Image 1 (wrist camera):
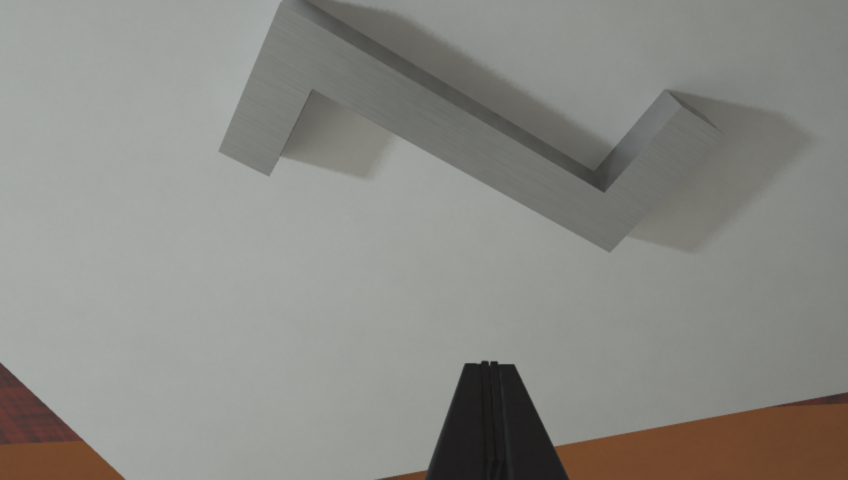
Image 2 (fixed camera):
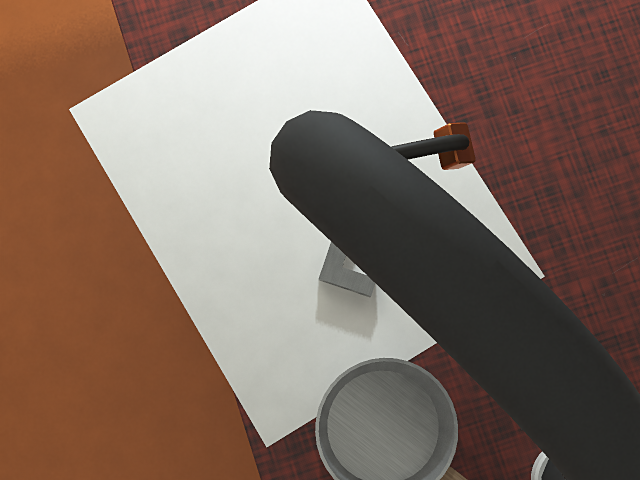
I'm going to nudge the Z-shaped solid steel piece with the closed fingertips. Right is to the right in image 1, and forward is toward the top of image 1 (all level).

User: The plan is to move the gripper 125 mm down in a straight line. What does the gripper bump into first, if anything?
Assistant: The Z-shaped solid steel piece
